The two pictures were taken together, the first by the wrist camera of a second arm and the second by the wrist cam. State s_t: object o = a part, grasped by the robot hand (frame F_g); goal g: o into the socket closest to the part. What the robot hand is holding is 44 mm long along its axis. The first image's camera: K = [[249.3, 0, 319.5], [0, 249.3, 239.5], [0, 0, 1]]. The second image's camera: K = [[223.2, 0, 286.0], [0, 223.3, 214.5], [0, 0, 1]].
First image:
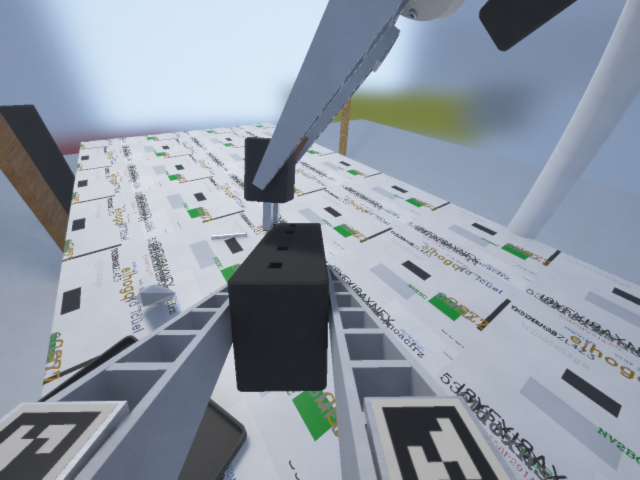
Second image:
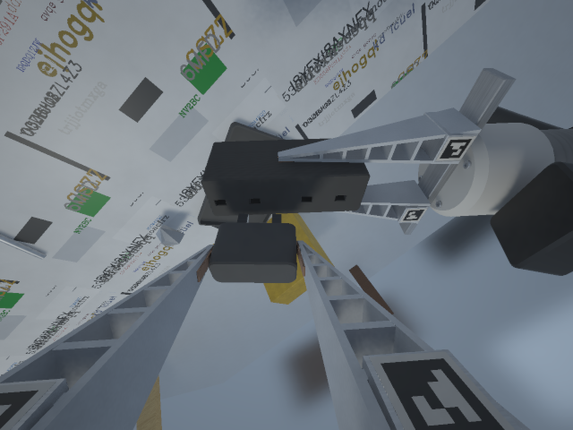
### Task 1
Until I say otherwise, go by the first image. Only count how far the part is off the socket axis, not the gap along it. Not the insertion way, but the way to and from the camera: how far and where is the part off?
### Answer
12 mm too close to the camera
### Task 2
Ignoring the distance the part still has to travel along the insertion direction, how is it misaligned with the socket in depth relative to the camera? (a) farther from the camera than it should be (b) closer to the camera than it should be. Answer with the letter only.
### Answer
b
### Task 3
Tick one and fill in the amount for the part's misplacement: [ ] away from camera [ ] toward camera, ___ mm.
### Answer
Toward camera, 12 mm
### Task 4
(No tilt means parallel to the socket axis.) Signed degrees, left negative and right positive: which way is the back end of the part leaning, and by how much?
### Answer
+4°
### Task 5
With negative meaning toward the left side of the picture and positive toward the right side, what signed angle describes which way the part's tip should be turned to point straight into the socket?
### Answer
+4°
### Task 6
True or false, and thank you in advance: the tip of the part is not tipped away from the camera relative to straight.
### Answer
True
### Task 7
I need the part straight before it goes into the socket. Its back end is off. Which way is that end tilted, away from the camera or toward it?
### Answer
Away from the camera.
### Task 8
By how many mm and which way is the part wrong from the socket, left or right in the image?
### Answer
12 mm left
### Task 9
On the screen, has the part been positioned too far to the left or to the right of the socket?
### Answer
It has been positioned too far to the left.
